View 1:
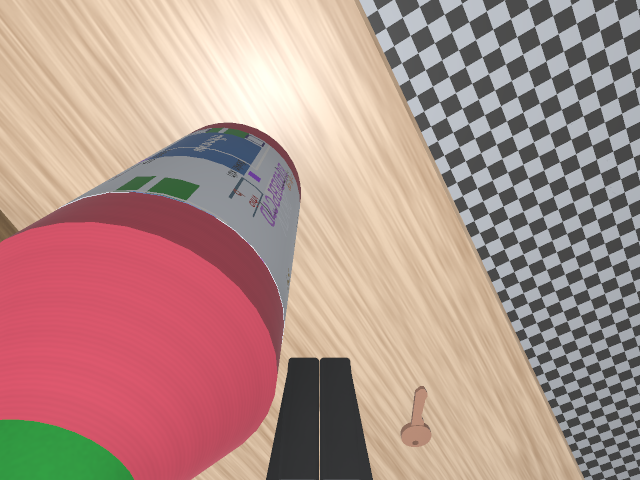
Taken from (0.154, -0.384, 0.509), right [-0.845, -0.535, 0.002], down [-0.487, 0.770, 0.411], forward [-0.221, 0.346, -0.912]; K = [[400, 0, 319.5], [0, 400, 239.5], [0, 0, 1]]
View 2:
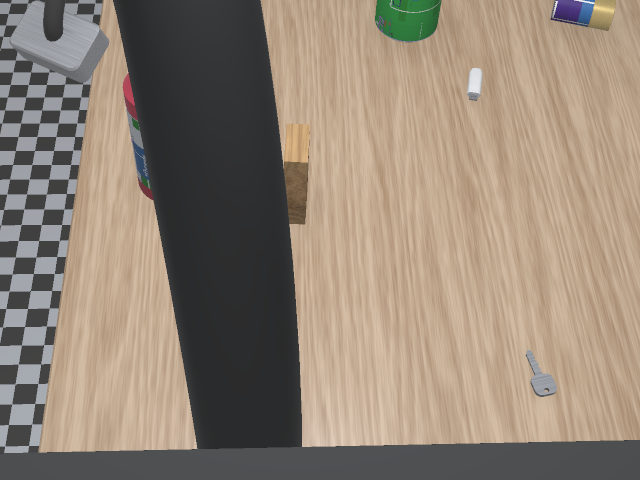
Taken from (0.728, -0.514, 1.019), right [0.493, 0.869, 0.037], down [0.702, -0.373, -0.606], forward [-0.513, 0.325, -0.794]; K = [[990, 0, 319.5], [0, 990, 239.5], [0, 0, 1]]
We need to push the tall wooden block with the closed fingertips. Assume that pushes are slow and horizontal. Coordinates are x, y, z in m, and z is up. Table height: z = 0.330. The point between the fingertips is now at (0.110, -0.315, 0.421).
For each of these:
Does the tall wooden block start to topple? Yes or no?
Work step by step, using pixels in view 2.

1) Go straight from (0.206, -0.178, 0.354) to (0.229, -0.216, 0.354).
Center of mass: (296, 175)
Path: (331, 143) to (307, 174)
The push is 0.024 m up, and the edge of the base is 0.023 m past the center of mass.
Tipping takes table friction over about 1.0, and most tables have less.
Answer: No
